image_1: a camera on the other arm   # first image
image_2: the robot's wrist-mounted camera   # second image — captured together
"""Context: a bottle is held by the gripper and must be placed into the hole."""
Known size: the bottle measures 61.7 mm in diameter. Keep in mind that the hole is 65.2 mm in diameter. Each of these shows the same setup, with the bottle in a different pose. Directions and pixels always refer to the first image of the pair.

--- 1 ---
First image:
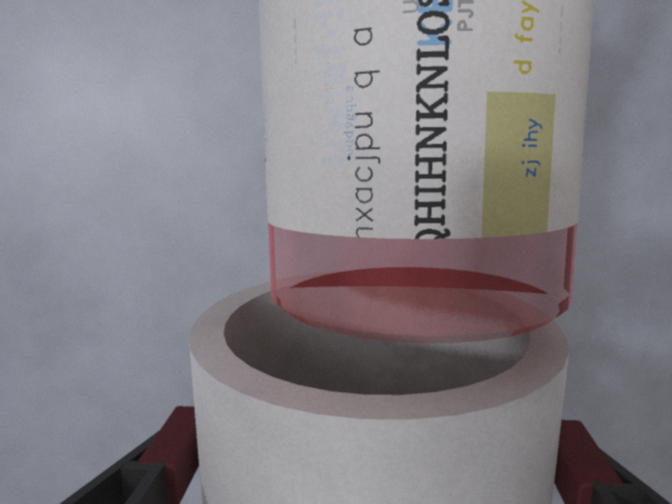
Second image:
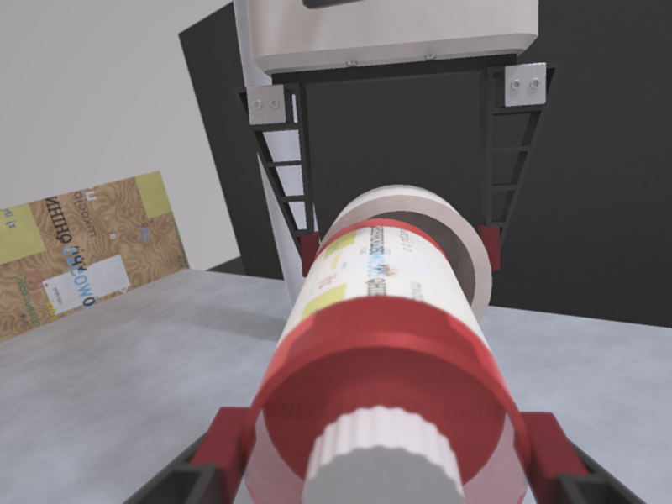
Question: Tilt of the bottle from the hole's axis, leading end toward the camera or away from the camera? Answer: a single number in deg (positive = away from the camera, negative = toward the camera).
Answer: -3
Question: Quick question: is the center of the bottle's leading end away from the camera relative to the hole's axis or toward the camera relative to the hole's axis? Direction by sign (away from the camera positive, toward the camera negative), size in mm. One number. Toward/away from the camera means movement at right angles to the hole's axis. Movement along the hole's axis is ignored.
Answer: -0.1
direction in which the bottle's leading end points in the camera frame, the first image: [0.02, 0.98, 0.18]

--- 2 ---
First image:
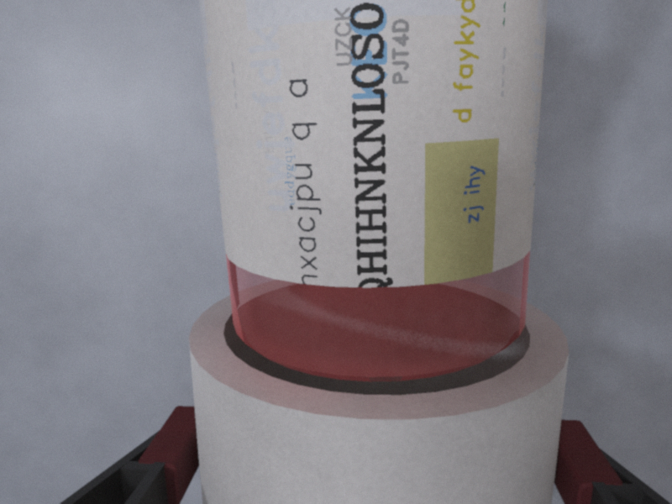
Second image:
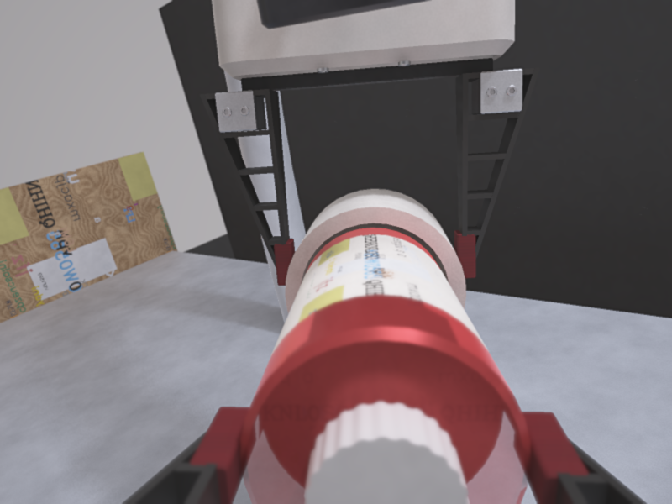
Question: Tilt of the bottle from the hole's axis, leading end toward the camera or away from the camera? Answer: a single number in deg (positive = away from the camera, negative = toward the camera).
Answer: 2
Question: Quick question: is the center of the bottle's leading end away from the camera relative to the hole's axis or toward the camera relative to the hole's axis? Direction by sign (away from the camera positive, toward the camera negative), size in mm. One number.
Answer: -0.2
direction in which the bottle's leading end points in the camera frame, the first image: [0.04, 0.96, 0.27]
